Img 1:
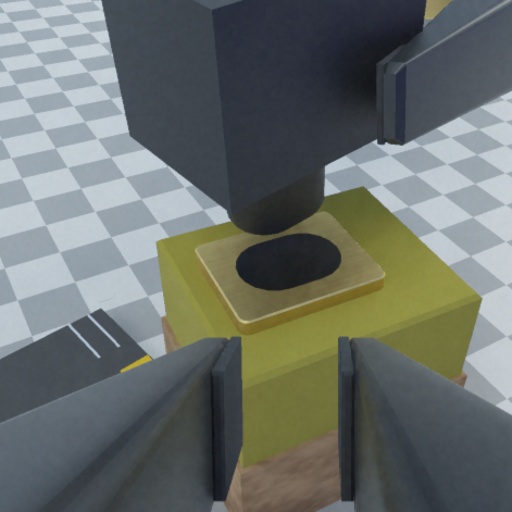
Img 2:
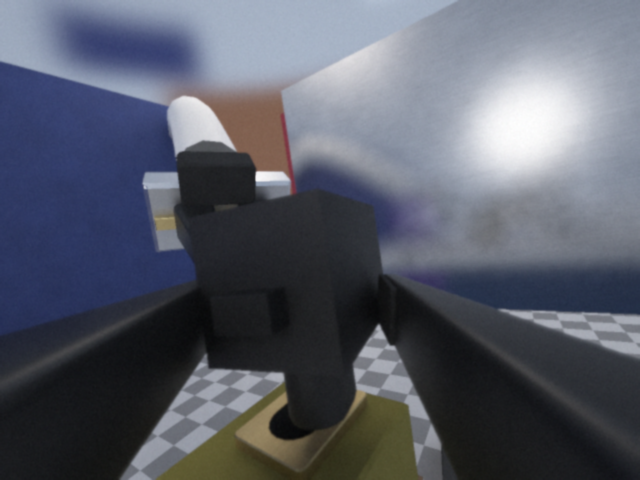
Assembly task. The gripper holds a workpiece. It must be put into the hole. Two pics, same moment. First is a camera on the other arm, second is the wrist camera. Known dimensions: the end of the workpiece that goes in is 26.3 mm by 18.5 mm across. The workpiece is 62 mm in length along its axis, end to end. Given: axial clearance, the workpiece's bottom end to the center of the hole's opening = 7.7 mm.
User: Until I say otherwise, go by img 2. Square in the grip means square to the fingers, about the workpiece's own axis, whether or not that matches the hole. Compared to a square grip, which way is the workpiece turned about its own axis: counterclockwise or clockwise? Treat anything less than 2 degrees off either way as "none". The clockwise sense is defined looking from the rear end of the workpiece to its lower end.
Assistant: clockwise
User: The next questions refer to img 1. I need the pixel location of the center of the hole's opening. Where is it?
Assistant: [289, 260]
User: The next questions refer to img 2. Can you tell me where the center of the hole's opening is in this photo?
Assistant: [304, 411]
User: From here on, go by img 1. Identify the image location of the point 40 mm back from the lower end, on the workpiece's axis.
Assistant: [271, 56]
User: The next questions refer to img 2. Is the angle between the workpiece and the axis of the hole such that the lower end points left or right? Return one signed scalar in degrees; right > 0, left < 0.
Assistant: -1
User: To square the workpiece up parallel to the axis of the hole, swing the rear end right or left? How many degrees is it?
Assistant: left, 1 degree
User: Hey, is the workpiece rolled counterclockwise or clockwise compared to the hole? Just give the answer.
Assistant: counterclockwise
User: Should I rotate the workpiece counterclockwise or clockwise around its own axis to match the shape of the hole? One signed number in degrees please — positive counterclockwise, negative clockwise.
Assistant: -14
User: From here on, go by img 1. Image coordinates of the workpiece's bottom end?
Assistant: [276, 206]
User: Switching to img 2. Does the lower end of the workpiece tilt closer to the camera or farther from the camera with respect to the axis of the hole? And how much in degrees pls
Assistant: closer, 4 degrees
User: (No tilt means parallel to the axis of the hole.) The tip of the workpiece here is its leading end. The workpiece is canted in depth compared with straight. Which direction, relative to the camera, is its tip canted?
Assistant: Toward the camera
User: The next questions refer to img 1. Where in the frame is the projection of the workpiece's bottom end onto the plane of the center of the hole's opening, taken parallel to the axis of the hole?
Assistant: [276, 230]
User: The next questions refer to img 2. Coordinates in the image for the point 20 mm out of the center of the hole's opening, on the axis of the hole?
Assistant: [295, 356]
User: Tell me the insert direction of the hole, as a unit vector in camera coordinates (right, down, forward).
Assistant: [0.15, 0.99, 0.05]
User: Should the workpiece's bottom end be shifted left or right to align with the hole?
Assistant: left
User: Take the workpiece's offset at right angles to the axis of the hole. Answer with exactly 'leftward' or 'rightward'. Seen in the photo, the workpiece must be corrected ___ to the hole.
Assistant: leftward
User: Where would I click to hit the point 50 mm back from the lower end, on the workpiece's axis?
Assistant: [303, 248]
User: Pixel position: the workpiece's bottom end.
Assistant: [324, 404]
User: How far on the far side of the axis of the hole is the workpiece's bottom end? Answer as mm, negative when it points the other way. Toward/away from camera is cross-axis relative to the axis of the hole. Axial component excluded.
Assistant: -10.2
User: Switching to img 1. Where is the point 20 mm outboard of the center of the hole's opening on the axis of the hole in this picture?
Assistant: [291, 192]
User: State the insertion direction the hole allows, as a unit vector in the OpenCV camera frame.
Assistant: [-0.05, 0.77, 0.63]
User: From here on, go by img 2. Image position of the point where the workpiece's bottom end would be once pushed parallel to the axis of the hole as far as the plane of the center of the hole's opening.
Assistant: [328, 427]
